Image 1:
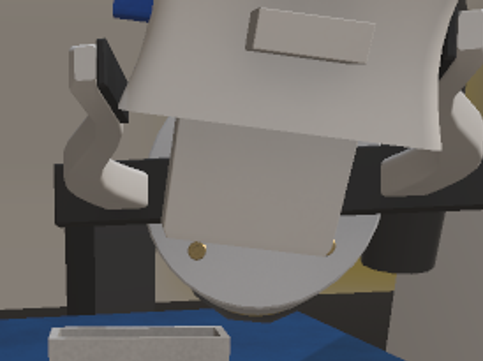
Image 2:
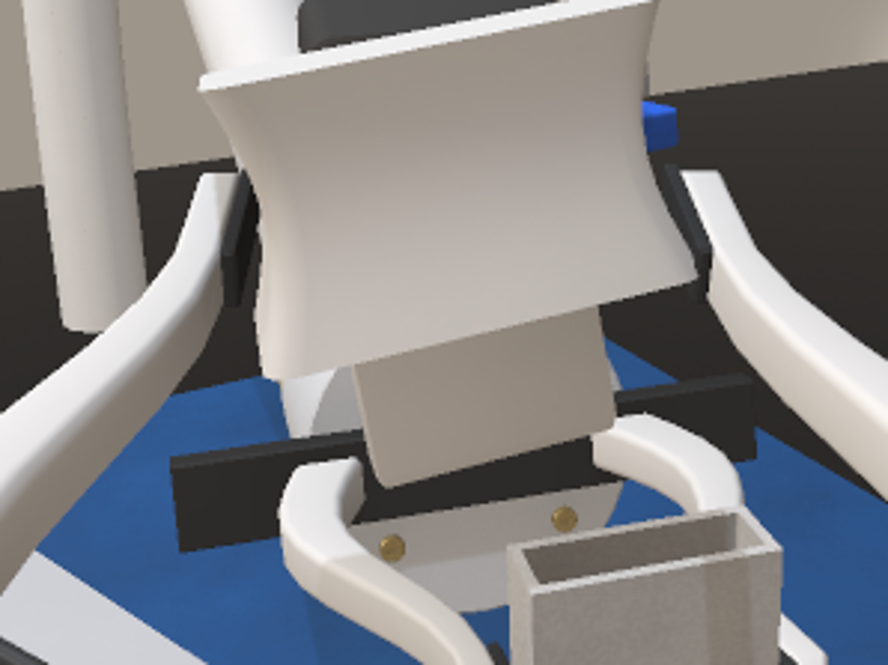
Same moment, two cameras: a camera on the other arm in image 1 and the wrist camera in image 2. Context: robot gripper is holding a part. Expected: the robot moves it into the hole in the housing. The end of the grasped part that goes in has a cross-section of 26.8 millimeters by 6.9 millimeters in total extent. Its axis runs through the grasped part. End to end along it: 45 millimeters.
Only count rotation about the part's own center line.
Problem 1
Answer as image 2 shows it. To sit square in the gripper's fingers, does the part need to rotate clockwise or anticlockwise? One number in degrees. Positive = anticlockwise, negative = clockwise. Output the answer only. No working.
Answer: -10
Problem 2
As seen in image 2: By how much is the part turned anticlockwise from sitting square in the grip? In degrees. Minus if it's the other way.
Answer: 10
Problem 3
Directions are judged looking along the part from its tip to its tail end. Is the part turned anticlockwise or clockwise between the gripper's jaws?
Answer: Clockwise
